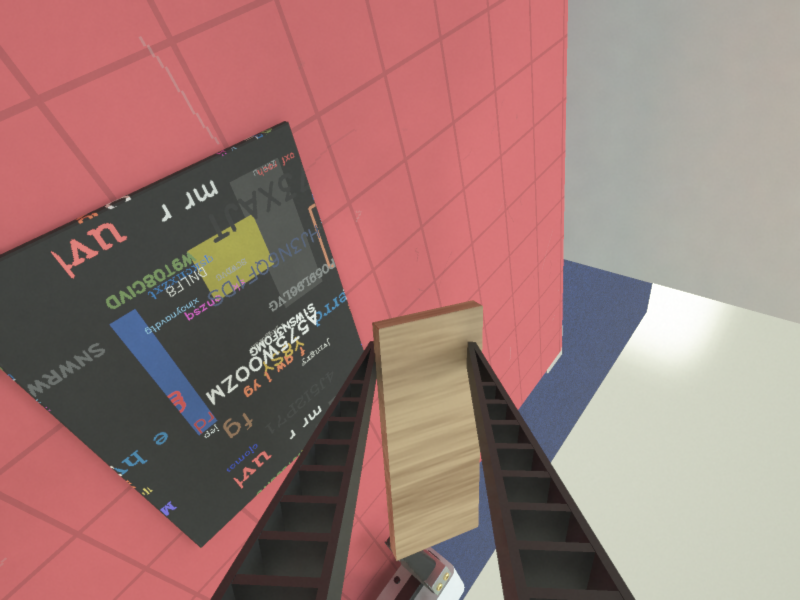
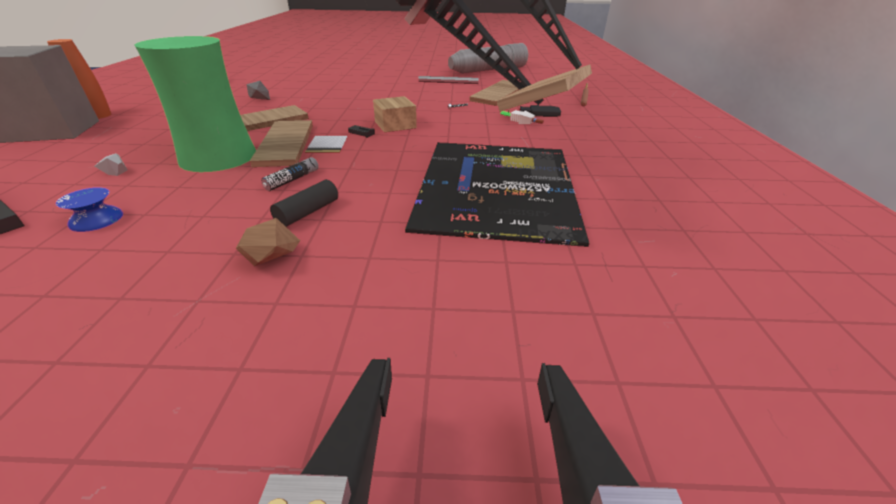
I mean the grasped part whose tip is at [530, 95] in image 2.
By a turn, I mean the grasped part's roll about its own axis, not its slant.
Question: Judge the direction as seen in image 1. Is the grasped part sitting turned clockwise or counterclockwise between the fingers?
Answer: counterclockwise

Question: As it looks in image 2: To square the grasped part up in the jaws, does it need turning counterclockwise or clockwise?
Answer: counterclockwise

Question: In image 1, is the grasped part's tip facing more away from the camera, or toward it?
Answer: away

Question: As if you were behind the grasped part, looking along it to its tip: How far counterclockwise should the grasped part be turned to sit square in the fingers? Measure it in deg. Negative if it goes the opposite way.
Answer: -26
